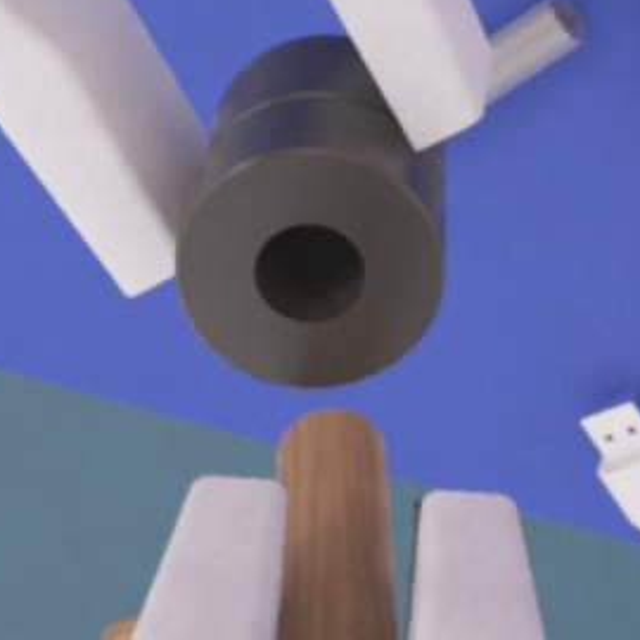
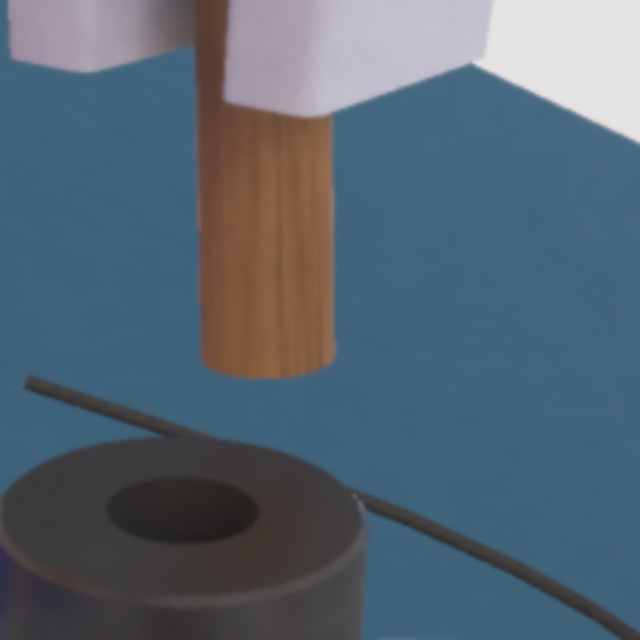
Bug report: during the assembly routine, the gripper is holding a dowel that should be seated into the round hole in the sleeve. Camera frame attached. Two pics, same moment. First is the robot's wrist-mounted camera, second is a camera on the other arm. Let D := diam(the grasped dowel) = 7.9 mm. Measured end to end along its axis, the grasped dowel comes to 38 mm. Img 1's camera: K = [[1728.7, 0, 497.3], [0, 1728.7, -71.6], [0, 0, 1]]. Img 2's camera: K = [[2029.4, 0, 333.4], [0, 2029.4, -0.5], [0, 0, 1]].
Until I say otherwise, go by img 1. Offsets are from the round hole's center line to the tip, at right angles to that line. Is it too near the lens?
No
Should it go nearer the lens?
Yes
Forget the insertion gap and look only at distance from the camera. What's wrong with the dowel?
Too far from the camera.
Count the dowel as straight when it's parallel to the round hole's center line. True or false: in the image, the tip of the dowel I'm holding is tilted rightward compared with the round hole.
False
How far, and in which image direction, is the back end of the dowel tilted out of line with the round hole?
4° to the right
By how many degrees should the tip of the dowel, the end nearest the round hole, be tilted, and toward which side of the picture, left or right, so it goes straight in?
4° to the right
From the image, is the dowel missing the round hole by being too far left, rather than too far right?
No
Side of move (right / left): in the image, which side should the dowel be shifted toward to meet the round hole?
Left
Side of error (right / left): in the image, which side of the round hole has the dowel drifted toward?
Right
